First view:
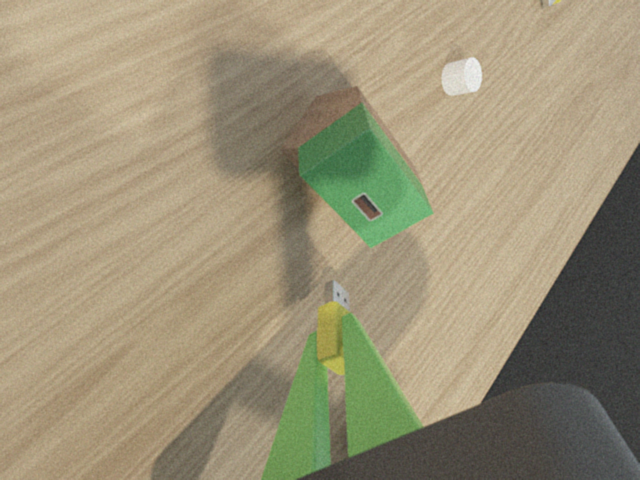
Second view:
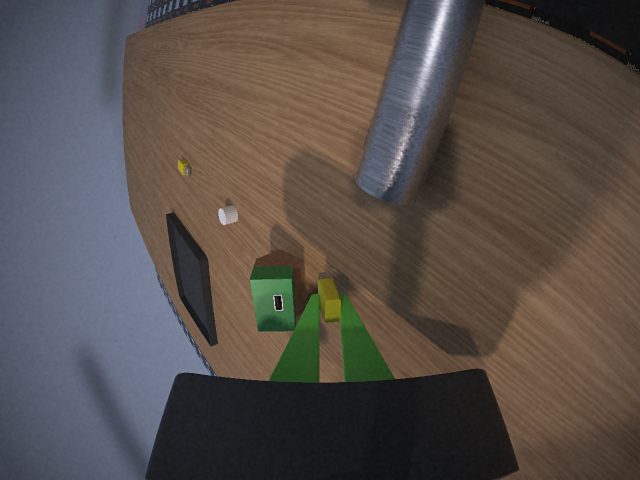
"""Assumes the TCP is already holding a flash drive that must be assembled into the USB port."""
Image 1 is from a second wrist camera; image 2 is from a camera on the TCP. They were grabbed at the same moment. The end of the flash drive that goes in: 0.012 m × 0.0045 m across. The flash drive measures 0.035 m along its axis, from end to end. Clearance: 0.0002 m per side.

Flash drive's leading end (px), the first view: (337, 288)
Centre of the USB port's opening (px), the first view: (367, 207)
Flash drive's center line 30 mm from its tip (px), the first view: (338, 353)
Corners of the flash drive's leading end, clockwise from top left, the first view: (324, 282), (333, 279), (349, 293), (340, 296)
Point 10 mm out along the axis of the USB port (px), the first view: (371, 224)
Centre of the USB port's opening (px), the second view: (278, 302)
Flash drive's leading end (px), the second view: (322, 280)
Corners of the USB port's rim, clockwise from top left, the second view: (274, 295), (281, 295), (282, 309), (275, 309)
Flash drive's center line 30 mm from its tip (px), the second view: (331, 306)
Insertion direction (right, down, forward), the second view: [-0.06, -0.37, 0.93]
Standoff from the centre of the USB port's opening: 8.3 mm
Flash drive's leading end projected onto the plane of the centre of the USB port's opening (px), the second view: (321, 274)
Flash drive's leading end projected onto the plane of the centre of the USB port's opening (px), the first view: (335, 273)
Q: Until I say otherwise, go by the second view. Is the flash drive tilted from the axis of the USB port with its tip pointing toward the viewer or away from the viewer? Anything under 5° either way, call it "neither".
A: neither
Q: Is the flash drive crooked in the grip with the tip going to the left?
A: Yes
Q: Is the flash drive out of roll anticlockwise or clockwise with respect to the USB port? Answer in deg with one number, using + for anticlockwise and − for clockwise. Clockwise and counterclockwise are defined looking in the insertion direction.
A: -1
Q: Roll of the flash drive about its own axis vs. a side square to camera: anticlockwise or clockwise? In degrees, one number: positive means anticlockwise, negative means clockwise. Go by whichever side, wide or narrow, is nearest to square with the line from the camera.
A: -17
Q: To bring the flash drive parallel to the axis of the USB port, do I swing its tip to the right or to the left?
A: Right
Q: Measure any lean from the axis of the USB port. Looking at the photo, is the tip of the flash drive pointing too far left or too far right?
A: It's pointing too far left.
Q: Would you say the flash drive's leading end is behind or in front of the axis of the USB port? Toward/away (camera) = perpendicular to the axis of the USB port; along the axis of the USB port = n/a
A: In front
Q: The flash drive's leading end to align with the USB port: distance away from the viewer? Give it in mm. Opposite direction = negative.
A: 23.9
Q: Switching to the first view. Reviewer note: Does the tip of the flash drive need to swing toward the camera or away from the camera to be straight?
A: The tip needs to swing 3° away from the camera.
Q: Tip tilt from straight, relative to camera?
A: 3° toward the camera.
